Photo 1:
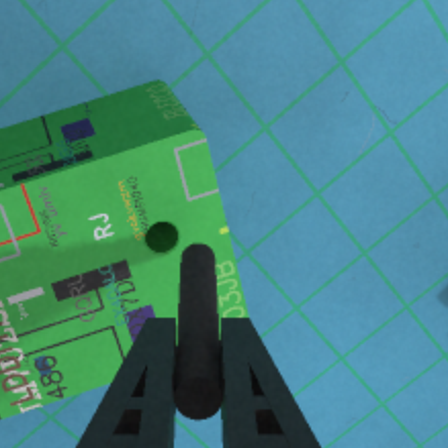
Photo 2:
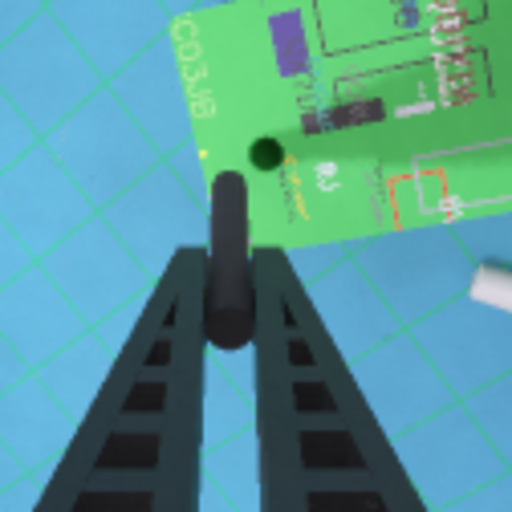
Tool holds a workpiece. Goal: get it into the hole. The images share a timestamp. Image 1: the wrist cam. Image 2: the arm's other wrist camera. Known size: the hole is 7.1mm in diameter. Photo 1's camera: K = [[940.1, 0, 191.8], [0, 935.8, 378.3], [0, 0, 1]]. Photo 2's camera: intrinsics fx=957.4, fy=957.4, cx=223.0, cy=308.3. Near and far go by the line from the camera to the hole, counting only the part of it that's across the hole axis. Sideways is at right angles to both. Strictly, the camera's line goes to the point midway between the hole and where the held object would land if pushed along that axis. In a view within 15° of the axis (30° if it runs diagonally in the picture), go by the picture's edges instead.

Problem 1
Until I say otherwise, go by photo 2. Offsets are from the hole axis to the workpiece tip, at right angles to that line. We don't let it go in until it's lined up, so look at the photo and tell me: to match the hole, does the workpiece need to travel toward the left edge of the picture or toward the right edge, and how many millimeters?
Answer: Toward the right edge, 3.5 mm
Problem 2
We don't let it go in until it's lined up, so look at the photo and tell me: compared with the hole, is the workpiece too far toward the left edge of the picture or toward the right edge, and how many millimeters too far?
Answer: Toward the left edge, 3.5 mm
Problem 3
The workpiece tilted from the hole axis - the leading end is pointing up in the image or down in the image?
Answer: up
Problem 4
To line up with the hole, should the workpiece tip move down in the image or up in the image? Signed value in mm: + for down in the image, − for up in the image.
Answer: -3.0
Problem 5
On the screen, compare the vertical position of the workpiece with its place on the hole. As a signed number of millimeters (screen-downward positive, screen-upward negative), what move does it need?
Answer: -3.0 mm
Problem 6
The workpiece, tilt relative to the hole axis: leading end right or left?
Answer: left
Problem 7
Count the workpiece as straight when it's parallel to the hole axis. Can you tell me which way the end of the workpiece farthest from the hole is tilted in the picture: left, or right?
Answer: Right
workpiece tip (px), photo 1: [198, 259]
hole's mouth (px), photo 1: [162, 238]
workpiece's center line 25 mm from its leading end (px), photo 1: [198, 307]
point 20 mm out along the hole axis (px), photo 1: [182, 279]
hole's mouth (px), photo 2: [266, 154]
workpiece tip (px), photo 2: [229, 186]
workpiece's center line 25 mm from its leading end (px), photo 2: [229, 235]
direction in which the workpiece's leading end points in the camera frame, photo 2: [0.01, -0.44, 0.90]
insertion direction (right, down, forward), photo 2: [0.23, -0.33, 0.91]
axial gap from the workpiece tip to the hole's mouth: 18.0 mm
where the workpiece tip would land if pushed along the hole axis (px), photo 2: [249, 168]
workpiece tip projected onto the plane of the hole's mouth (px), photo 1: [178, 223]
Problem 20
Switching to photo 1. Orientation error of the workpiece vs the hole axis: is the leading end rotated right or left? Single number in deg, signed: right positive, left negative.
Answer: 9
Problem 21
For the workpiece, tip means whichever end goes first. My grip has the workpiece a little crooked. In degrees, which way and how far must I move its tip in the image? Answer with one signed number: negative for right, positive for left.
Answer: 9°
